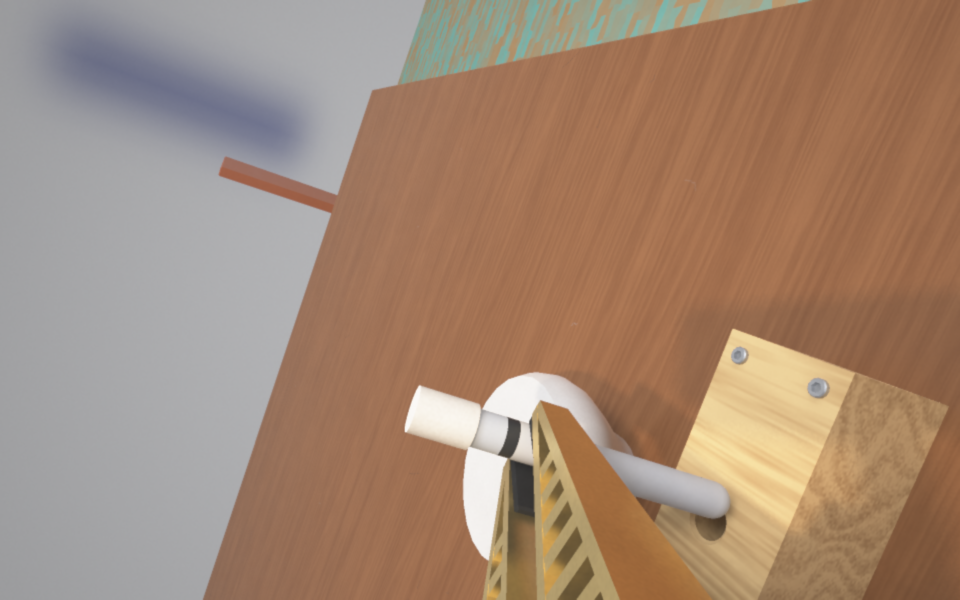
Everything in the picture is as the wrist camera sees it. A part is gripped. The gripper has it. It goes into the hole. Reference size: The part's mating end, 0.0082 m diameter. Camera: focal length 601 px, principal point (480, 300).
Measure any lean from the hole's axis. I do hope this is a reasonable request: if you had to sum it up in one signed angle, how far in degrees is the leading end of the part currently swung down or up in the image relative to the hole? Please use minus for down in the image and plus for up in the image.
-7°
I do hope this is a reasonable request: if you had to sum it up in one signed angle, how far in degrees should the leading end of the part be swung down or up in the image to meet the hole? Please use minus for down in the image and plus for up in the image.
+7°
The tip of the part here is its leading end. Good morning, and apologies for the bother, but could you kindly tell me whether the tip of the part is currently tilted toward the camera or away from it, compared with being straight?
Toward
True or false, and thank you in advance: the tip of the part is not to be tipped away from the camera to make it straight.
False
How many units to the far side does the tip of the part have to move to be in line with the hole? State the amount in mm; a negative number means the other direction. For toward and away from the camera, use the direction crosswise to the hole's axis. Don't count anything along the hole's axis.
6.3
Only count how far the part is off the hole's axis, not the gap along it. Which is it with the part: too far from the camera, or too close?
Too close to the camera, 6.3 mm.
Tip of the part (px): (726, 503)
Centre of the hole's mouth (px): (707, 520)
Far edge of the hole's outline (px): (692, 517)
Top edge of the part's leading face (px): (727, 495)
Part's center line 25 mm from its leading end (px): (628, 474)
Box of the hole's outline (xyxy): [692, 499, 723, 540]
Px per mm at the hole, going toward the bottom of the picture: 4.5
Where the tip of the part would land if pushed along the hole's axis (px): (730, 504)
